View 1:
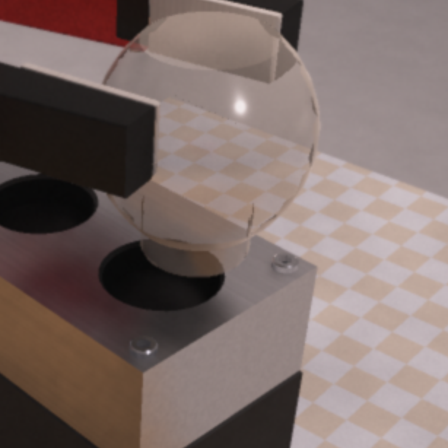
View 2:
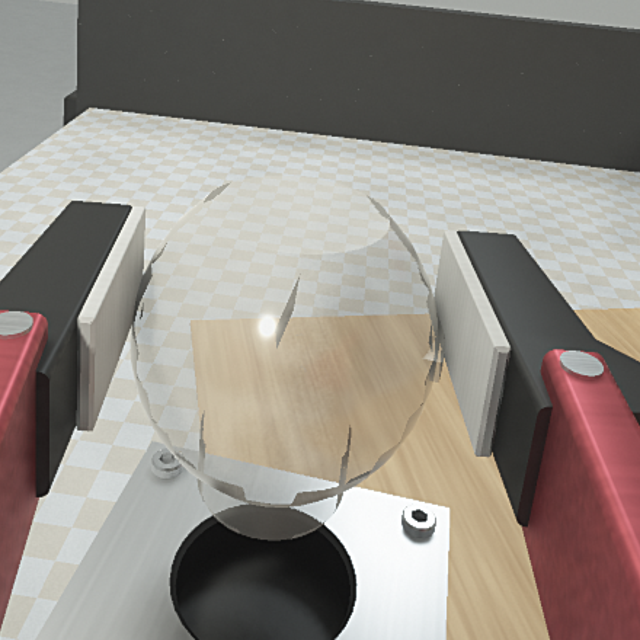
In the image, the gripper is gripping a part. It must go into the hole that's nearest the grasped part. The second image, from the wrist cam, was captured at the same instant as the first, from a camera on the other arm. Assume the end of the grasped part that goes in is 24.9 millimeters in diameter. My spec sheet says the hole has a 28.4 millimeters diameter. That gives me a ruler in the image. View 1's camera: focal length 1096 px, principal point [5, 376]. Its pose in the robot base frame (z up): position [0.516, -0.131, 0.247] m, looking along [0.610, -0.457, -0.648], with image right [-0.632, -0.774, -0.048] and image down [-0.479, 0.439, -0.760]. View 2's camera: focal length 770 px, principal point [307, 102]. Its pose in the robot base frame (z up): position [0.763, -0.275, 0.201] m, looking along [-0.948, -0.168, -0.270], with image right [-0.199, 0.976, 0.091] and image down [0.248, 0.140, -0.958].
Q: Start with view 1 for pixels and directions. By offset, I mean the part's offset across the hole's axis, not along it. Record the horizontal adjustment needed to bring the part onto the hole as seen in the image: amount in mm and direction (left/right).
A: 7.3 mm left
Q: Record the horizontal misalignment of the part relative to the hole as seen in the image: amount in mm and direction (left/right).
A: 7.3 mm right
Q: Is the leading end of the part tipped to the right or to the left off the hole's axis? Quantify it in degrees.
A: 0°
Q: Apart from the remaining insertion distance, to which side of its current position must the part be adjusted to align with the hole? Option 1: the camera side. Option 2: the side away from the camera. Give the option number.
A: 2
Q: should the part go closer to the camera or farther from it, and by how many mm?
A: farther from the camera, 4.1 mm
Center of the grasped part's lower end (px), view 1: [194, 247]
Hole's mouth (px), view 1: [161, 273]
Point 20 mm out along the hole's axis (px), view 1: [165, 201]
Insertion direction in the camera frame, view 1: [0.05, 0.76, 0.65]
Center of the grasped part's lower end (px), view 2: [270, 482]
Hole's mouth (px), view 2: [264, 575]
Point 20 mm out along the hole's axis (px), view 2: [274, 473]
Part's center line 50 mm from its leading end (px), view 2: [296, 210]
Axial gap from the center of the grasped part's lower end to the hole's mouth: 10.6 mm
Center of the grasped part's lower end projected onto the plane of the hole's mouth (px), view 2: [266, 533]
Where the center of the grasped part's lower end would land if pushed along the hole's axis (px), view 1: [191, 284]
